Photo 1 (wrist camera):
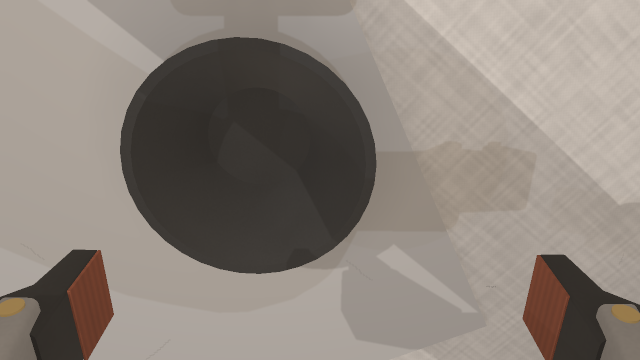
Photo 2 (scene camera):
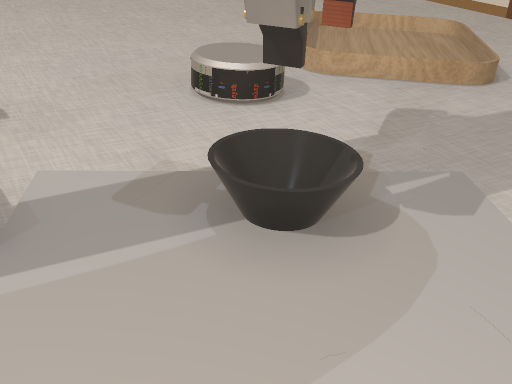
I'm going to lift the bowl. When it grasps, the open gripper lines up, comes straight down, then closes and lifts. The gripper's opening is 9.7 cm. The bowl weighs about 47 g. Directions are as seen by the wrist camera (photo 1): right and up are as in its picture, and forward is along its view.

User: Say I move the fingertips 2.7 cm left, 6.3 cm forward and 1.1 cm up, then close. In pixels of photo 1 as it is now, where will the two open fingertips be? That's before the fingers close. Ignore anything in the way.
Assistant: [107, 215] and [378, 218]

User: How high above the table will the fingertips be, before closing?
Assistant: 3.0 cm

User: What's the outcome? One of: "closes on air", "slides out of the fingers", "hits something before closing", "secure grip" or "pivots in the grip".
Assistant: secure grip

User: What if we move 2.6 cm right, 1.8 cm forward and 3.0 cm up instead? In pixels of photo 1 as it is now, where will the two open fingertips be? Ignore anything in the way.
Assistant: [233, 156] and [597, 160]

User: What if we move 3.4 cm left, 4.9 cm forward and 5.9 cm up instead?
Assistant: [68, 74] and [362, 77]

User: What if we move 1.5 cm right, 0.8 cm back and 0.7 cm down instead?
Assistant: [162, 325] and [617, 330]

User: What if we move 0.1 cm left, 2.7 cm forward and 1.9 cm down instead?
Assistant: [147, 330] and [486, 333]
